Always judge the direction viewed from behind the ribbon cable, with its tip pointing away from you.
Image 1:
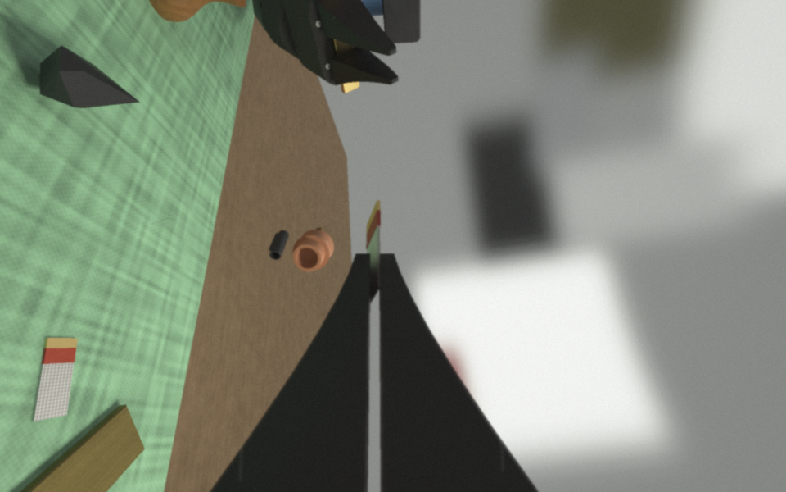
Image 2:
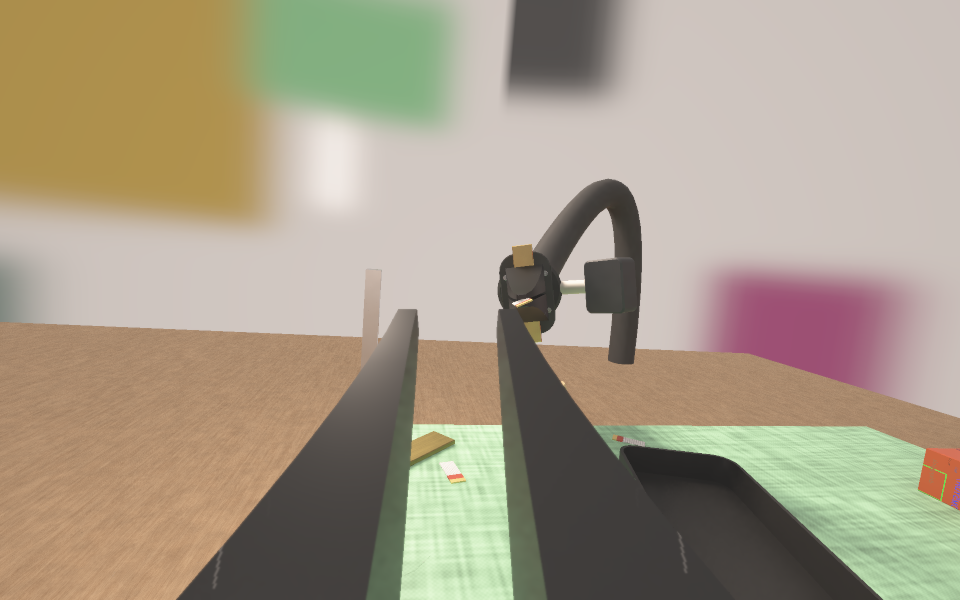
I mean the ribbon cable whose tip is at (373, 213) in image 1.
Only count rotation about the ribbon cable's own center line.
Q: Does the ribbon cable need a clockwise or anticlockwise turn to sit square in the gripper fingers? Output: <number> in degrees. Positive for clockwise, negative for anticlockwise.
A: -16
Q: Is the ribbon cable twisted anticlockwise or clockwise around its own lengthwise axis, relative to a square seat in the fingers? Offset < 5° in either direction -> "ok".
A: clockwise
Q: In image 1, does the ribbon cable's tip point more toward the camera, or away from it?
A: away
